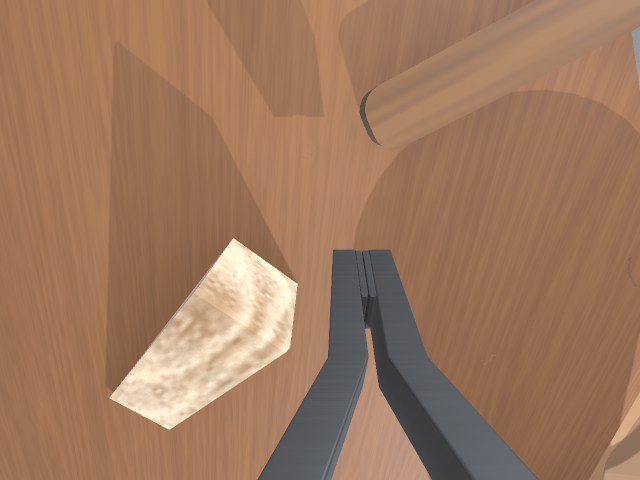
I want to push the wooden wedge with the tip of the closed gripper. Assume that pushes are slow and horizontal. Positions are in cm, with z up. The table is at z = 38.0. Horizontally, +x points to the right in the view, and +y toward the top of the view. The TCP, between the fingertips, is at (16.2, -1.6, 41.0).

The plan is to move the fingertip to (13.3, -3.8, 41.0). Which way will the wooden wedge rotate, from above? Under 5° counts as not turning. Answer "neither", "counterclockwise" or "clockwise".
neither
